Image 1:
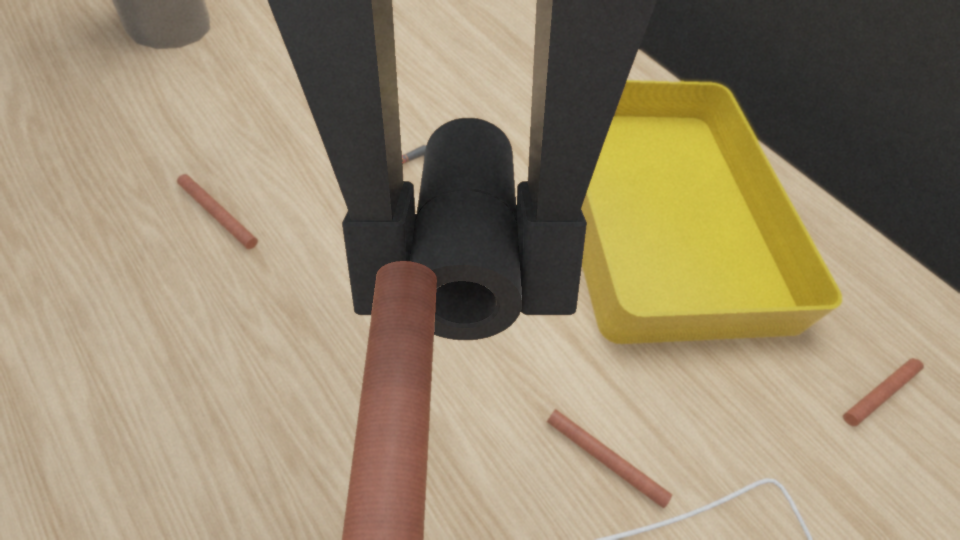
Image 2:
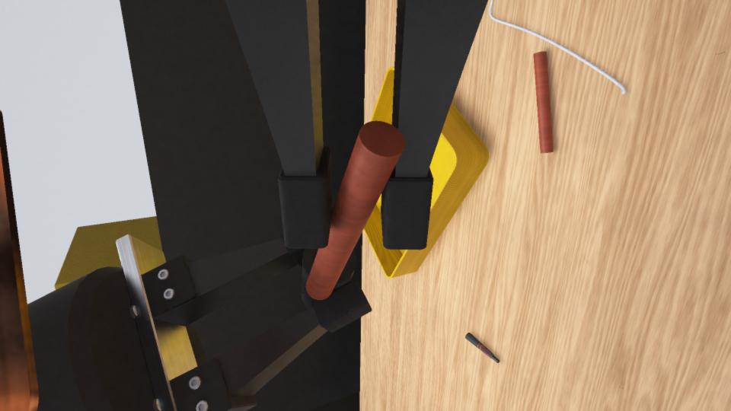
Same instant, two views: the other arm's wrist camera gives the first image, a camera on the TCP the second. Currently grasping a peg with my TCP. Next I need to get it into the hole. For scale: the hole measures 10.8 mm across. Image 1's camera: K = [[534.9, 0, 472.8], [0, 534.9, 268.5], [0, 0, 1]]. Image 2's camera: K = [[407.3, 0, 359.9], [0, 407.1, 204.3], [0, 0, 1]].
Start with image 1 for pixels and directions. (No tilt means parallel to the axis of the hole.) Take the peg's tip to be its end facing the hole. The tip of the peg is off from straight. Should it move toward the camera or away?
away
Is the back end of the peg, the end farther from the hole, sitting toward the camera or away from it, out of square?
Away from it
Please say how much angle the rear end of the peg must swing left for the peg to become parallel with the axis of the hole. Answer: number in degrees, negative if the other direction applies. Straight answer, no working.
2
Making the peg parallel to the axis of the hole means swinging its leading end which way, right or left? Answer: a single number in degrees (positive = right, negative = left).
2
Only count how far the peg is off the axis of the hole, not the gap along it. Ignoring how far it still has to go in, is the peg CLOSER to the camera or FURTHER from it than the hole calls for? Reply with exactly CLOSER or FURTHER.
CLOSER
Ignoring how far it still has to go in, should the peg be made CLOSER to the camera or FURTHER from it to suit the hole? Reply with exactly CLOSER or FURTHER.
FURTHER
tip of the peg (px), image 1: (406, 279)
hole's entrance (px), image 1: (463, 305)
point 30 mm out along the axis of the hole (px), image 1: (456, 492)
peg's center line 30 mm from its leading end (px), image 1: (387, 488)
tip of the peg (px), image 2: (319, 287)
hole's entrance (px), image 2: (329, 258)
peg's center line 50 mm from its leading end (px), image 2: (353, 206)
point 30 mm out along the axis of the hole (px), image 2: (336, 219)
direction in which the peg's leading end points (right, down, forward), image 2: [-0.24, 0.54, 0.80]
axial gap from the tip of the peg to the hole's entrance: 1 mm
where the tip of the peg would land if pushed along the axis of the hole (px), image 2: (319, 288)
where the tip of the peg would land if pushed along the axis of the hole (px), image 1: (407, 272)
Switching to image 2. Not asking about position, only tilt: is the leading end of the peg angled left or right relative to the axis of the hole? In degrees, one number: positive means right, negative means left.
-6
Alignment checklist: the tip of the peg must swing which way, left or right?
right
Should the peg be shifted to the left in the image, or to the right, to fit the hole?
It should be shifted to the right.
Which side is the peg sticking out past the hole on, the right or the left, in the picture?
left
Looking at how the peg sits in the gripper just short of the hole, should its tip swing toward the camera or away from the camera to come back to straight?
Its tip should swing 5° away from the camera.
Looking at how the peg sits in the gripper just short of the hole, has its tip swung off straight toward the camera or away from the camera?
Its tip has swung 5° toward the camera.
